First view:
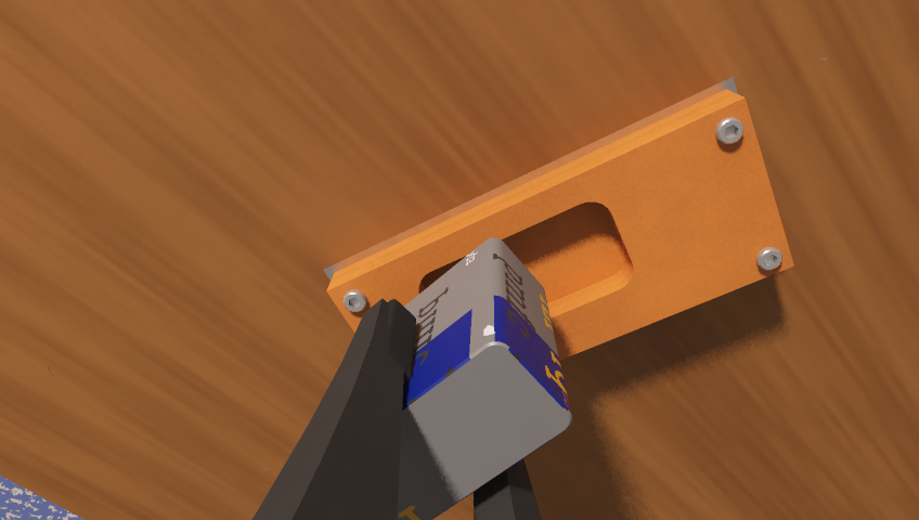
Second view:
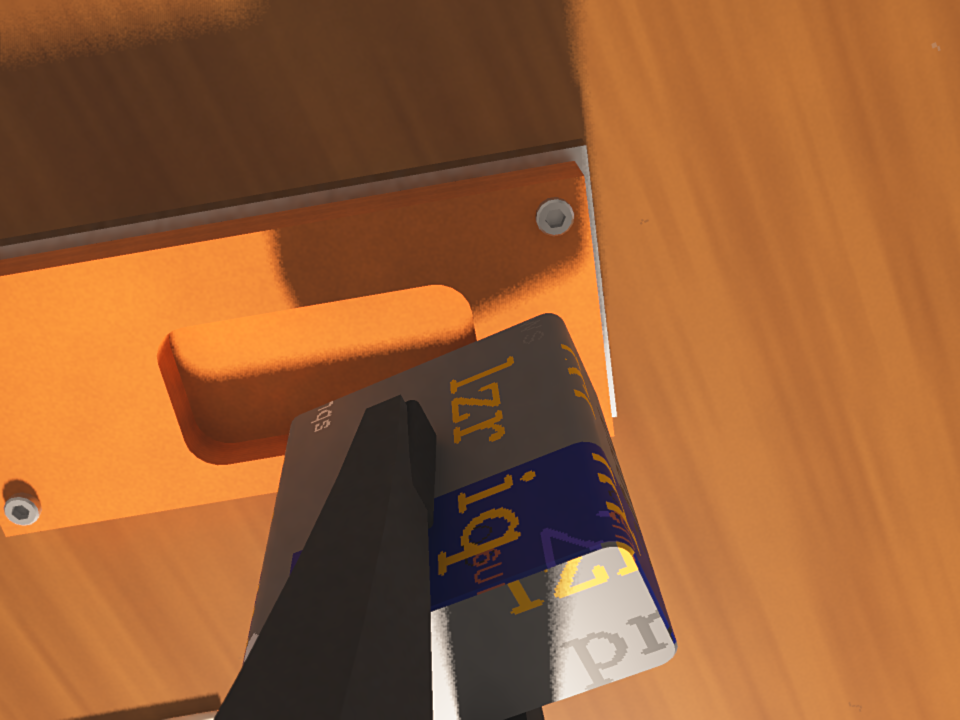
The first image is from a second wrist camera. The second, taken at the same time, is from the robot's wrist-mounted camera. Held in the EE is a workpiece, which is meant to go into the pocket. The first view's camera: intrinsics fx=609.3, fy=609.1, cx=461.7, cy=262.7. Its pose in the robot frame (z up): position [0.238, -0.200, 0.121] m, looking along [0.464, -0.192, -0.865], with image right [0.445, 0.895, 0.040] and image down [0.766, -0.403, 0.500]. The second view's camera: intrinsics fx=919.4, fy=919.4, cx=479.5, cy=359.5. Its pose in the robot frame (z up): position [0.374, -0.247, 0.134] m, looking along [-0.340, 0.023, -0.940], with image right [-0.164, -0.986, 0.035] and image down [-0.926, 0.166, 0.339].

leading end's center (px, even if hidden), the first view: [448, 320]
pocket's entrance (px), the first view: [525, 281]
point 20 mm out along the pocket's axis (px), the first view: [533, 321]
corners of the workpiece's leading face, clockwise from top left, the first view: [355, 347], [494, 234], [547, 293], [407, 398]
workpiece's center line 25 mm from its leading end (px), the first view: [441, 373]
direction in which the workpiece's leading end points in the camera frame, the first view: [0.04, -0.35, 0.94]
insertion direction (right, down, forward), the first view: [0.00, -0.43, 0.90]
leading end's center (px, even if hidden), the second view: [444, 413]
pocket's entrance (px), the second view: [324, 378]
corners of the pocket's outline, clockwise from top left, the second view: [147, 333], [465, 279], [491, 420], [194, 470]
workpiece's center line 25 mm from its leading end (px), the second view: [450, 514]
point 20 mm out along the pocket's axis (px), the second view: [310, 436]
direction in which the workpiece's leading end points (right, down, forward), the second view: [-0.06, -0.50, 0.86]
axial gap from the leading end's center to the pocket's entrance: 11.6 mm
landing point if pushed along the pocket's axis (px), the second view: [443, 381]
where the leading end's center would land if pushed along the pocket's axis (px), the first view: [449, 298]
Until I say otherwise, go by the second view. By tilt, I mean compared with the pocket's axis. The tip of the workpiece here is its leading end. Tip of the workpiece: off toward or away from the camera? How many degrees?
Toward, 5°
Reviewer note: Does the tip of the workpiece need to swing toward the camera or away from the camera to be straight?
The tip needs to swing 5° away from the camera.
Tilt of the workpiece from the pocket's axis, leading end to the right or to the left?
left
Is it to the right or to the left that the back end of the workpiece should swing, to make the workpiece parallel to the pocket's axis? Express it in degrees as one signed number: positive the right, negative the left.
-2
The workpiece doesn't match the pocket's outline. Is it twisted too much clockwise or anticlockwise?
anticlockwise
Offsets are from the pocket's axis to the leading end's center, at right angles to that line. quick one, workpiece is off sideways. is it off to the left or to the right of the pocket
to the right
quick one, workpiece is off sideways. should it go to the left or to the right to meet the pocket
to the left
